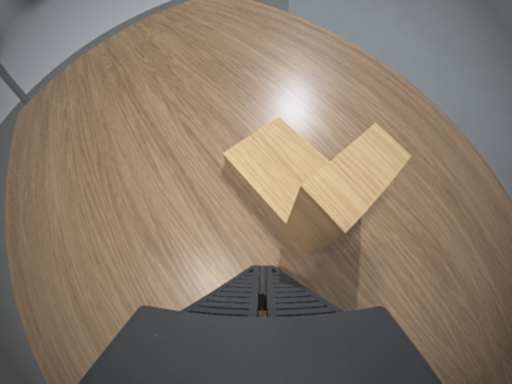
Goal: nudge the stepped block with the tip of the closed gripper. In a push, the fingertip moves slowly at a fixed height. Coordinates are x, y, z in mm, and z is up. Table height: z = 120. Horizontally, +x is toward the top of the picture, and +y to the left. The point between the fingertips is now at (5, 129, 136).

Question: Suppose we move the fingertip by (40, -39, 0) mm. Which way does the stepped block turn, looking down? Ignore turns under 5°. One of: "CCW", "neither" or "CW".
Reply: CCW

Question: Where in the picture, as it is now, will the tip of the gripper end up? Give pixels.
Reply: (321, 209)
